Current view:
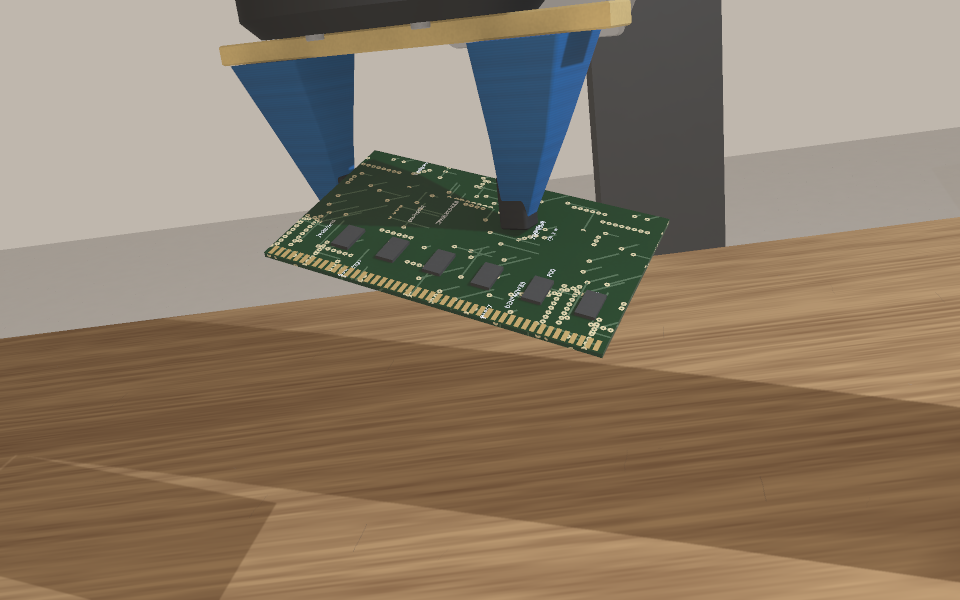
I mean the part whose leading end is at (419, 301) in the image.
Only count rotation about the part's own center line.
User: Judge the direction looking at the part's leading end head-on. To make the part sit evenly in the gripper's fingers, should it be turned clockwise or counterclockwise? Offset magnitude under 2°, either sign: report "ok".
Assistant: counterclockwise
